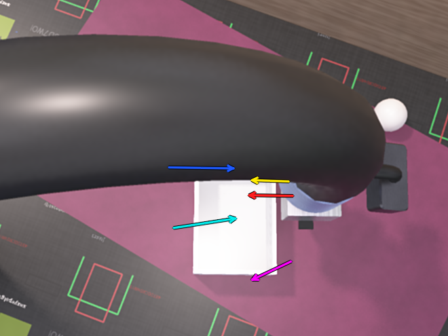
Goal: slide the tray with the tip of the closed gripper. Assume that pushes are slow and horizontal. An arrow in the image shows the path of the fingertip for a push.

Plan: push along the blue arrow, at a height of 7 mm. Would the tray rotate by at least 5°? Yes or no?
Yes
